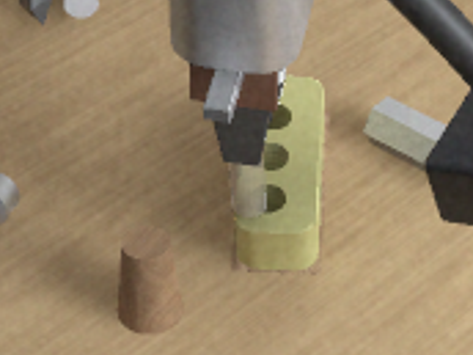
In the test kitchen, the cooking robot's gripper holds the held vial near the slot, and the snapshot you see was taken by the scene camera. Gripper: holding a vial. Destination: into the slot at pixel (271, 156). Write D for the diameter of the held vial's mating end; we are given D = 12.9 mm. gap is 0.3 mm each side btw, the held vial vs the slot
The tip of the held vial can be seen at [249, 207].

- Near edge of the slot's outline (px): [272, 170]
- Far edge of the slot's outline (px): [270, 143]
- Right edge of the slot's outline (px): [289, 156]
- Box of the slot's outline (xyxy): [253, 143, 289, 170]
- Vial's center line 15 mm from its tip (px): [247, 176]
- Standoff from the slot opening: 0.12 cm
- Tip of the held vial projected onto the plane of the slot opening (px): [249, 209]
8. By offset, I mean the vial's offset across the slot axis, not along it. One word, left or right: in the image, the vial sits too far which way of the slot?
left
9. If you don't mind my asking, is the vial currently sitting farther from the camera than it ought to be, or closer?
closer
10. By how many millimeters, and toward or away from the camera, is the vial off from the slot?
24.7 mm toward the camera.
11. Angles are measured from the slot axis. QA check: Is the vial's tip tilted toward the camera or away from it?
The tip is tilted 10.2° toward the camera.
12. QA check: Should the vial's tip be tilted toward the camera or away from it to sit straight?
The tip should be tilted 10.2° away from the camera.
